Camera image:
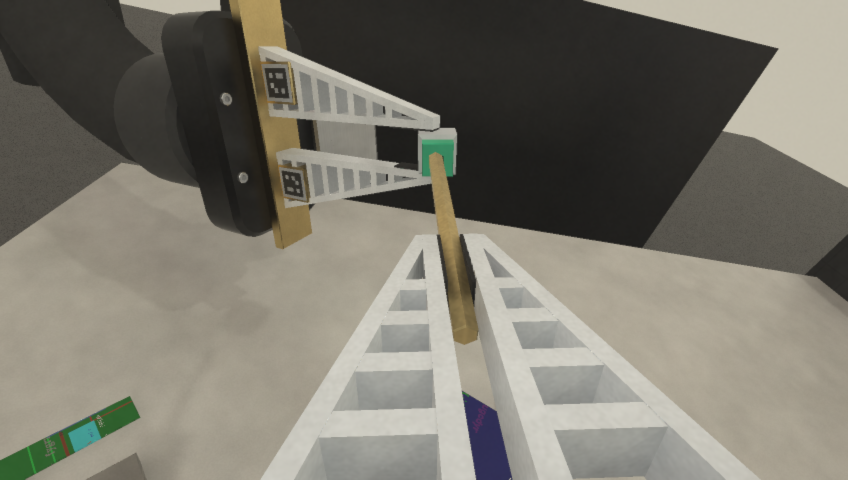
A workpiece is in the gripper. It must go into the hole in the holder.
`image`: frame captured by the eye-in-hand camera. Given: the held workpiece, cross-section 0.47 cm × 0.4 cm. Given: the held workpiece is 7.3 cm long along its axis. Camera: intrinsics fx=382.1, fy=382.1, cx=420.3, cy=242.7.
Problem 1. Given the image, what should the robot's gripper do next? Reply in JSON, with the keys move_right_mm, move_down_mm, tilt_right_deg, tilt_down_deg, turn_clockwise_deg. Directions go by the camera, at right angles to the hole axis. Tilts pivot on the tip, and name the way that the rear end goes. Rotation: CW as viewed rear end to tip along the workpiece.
{"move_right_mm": 1.0, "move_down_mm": 4.4, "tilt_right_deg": -3, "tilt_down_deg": -8, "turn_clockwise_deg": 0}

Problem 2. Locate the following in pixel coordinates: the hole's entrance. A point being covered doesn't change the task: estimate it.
(437, 160)

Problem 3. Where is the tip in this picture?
(435, 158)

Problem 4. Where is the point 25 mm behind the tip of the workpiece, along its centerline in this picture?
(441, 194)

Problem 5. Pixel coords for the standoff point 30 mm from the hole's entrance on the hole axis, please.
(439, 186)

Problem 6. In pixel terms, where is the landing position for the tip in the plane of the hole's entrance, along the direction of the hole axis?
(434, 147)

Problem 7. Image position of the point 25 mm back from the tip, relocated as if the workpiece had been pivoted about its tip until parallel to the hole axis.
(436, 182)
